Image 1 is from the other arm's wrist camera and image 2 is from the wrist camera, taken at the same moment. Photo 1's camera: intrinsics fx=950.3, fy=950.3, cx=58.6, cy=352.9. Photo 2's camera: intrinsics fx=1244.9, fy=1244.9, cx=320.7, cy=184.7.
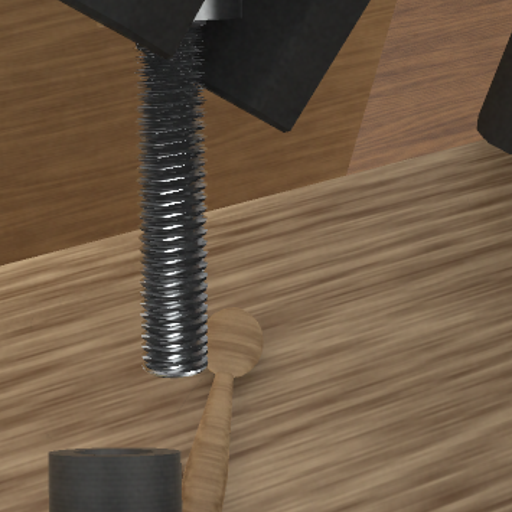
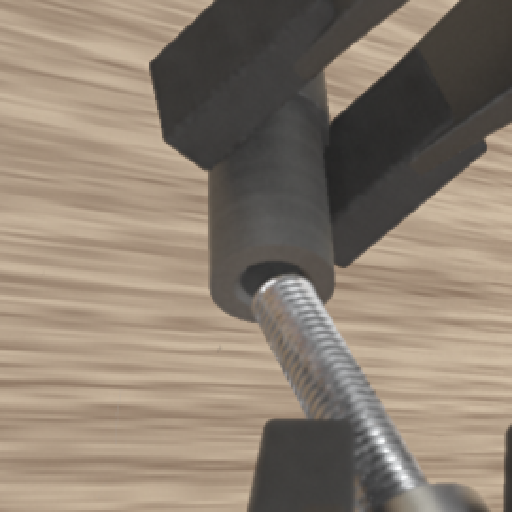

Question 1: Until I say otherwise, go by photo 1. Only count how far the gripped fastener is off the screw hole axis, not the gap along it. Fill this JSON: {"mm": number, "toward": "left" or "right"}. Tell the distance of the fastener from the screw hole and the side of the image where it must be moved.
{"mm": 8, "toward": "left"}

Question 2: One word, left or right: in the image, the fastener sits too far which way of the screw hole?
right

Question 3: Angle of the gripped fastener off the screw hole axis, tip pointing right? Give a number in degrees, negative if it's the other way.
0

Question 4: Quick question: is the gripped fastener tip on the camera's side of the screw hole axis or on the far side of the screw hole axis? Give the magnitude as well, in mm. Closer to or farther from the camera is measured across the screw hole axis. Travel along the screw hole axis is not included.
Camera's side, 7 mm

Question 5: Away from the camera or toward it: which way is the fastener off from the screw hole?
toward

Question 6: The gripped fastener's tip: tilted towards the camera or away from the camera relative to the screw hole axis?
Away

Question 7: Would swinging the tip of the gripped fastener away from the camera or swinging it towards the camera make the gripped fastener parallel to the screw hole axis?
Towards
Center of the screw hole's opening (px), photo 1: (114, 451)
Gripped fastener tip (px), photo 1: (175, 367)
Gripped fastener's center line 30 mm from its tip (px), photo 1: (170, 108)
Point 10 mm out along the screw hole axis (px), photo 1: (112, 372)
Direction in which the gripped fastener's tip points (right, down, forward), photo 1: [0.05, 0.95, 0.32]
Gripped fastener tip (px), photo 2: (282, 299)
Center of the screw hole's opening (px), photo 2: (272, 285)
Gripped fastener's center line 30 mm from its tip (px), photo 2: (380, 476)
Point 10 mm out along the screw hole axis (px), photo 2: (276, 347)
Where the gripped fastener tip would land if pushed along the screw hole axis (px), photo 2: (278, 234)
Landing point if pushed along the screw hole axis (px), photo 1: (176, 455)

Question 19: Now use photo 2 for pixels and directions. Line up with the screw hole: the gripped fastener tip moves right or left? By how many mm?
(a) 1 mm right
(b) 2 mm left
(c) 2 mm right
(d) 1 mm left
d

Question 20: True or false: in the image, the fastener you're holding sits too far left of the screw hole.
False

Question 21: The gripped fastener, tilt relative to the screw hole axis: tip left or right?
Left

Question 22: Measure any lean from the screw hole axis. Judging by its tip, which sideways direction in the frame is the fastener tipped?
Left
